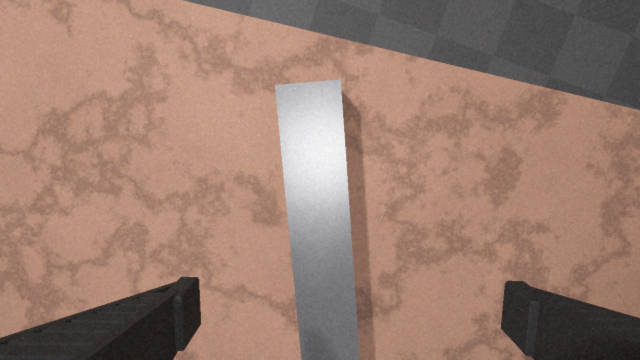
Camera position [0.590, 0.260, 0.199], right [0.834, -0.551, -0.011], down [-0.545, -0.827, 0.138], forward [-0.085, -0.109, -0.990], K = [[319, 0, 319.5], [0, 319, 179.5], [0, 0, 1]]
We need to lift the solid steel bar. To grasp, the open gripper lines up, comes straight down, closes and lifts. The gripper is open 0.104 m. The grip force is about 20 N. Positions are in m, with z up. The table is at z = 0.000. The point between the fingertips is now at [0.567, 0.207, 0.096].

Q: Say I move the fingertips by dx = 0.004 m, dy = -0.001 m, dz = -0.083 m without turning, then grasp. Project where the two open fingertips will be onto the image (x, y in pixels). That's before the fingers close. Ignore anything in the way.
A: [260, 228] and [433, 230]

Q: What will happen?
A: It's held firmly, and lifts cleanly.
